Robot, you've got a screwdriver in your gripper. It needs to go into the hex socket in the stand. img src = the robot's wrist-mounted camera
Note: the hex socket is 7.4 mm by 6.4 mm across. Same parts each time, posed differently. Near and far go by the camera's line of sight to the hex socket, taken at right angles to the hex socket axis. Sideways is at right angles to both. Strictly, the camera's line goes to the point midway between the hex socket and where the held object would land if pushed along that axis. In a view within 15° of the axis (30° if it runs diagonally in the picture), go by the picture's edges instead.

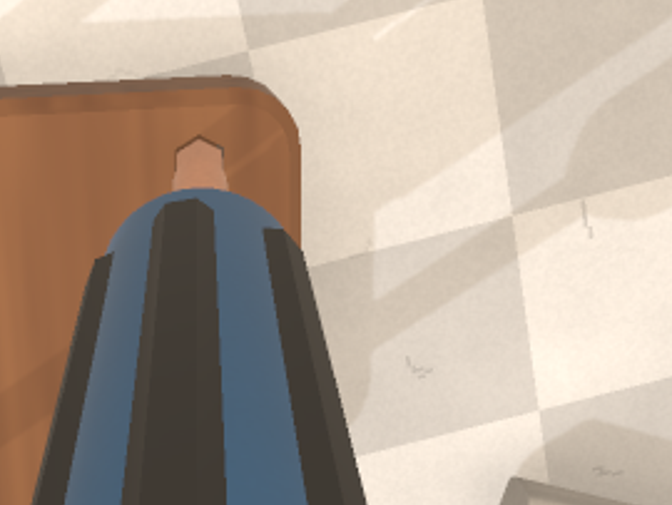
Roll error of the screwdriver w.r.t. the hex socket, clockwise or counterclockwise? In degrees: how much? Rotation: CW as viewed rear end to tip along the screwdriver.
counterclockwise, 0.5°
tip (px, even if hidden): (199, 163)
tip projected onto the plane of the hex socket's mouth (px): (199, 162)
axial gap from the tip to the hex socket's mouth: 0 mm

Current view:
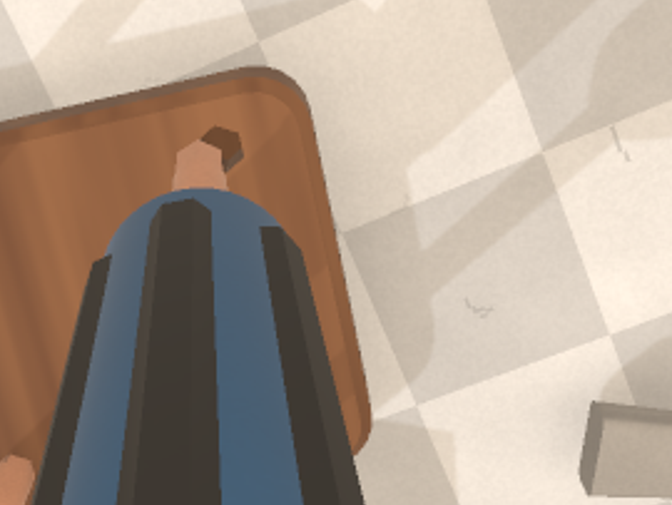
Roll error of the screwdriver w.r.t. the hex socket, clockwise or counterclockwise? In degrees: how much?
clockwise, 9.8°
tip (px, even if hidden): (199, 163)
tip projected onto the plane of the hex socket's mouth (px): (208, 129)
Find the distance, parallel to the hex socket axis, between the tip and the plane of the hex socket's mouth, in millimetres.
Can't tell exactly when looking along the axis: about 6 to 24 mm. A look from the side would settle it.

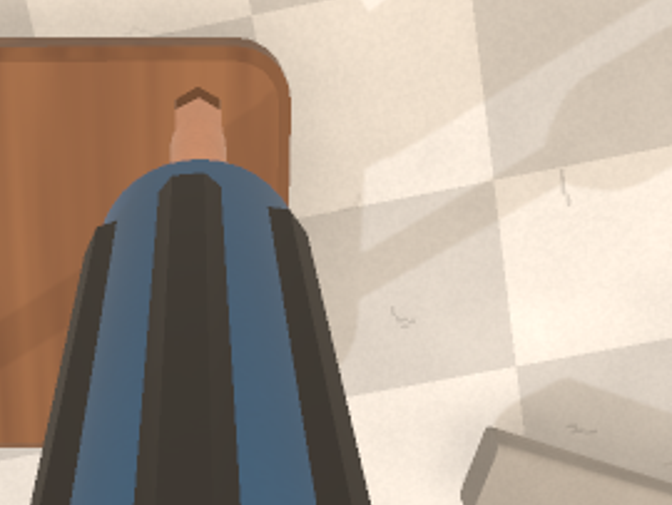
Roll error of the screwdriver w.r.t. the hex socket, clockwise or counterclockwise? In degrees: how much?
clockwise, 2.2°
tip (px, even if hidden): (198, 121)
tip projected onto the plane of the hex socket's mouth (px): (197, 90)
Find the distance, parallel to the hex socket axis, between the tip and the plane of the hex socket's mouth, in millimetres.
Can't tell exactly when looking along the axis: about 7 to 26 mm. A look from the side would settle it.

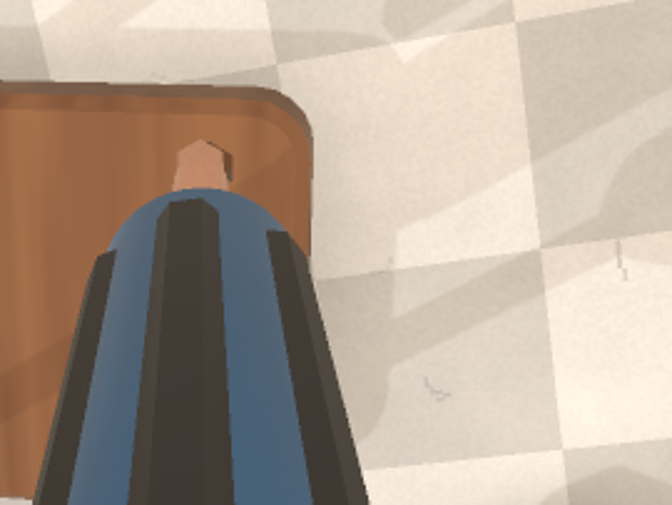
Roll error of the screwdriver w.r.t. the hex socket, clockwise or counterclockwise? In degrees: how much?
0.0°
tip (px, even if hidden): (200, 163)
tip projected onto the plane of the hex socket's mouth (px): (208, 148)
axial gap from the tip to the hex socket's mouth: 8 mm

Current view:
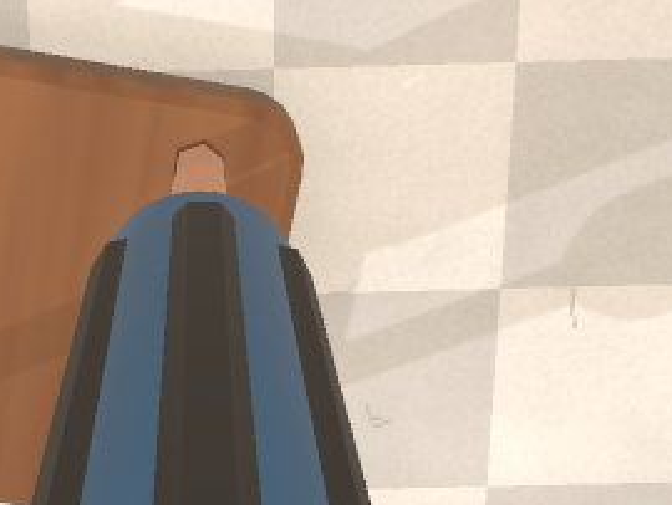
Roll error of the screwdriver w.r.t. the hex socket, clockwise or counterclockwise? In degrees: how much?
0.0°
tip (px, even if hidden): (199, 167)
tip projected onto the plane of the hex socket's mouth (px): (199, 167)
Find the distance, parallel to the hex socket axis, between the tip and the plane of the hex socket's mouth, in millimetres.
Can't tell exactly when looking along the axis: about 0 to 5 mm. A look from the side would settle it.

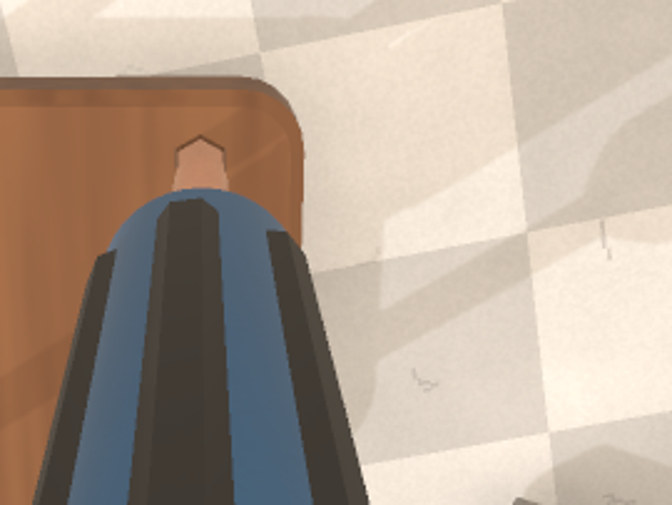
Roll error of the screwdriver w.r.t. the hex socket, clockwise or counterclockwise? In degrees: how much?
0.0°
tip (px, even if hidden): (200, 163)
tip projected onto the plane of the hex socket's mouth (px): (200, 162)
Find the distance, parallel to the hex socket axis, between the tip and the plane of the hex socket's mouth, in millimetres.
Can't tell exactly when looking along the axis: about 0 to 5 mm. A look from the side would settle it.

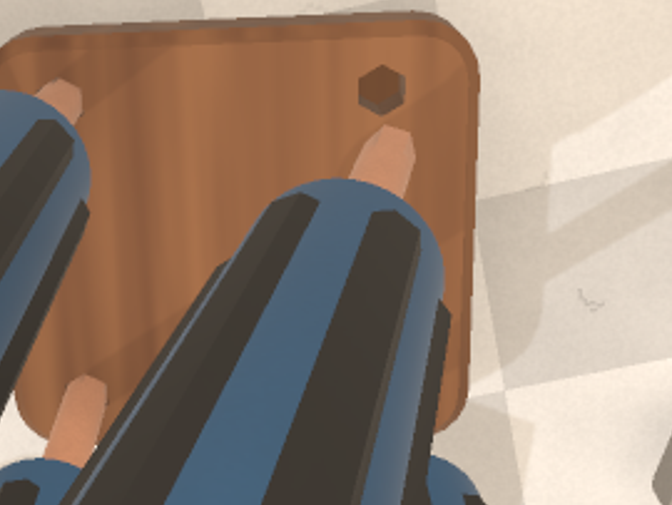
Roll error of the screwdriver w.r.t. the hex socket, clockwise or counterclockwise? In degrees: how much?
counterclockwise, 12.9°
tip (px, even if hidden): (391, 148)
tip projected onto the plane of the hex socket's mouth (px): (379, 118)
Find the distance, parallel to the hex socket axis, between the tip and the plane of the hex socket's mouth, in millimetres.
Can't tell exactly when looking along the axis: about 4 to 22 mm. A look from the side would settle it.
